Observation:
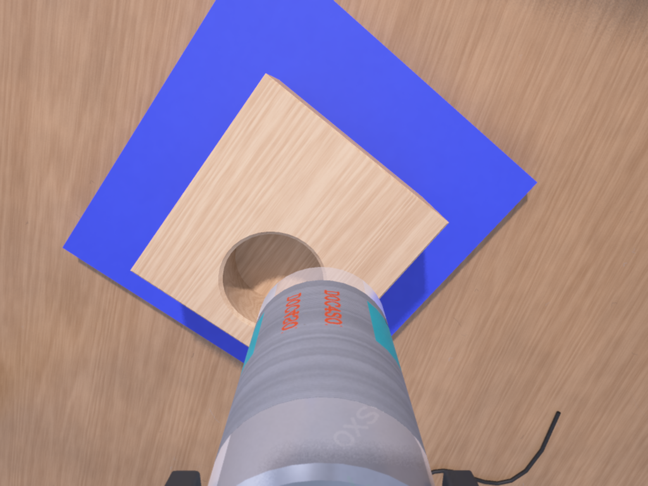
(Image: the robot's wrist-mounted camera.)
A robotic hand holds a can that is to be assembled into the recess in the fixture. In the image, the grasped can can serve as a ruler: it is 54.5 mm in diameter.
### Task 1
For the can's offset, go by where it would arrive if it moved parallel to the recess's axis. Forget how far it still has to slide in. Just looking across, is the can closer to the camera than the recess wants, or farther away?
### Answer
closer
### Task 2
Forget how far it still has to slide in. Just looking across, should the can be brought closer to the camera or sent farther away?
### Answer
farther away
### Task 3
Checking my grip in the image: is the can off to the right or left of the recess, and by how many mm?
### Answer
Right, 26.1 mm
